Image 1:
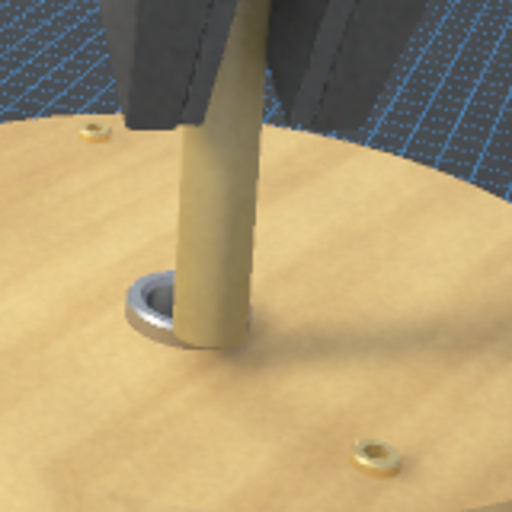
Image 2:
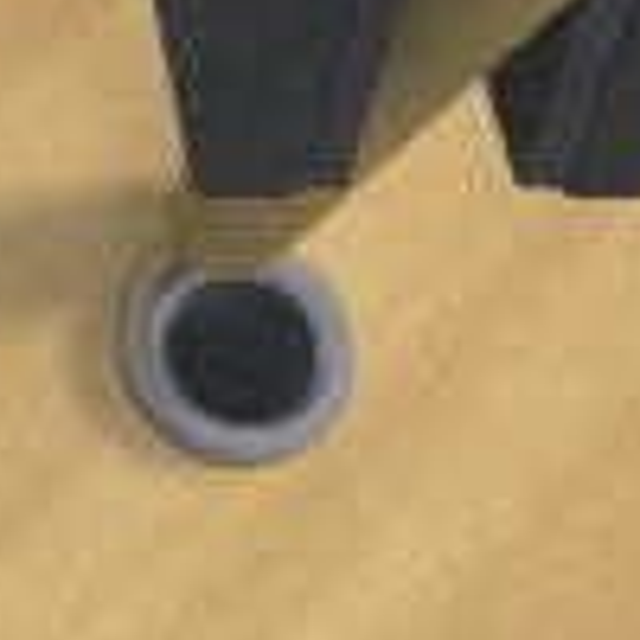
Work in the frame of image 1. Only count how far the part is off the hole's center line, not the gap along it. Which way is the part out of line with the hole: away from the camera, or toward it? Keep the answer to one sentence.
It is out of line toward the camera.
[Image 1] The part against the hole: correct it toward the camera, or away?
away
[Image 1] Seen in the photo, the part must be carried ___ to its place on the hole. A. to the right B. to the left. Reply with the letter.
B
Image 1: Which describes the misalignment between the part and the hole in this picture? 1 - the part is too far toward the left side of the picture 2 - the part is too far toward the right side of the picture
2
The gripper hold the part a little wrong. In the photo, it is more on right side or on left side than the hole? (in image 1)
Right side
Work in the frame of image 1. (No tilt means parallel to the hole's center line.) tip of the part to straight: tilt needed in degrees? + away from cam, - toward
+3°
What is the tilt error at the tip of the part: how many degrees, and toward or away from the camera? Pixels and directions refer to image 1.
3° toward the camera
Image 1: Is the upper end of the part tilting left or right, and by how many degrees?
Left, 3 degrees
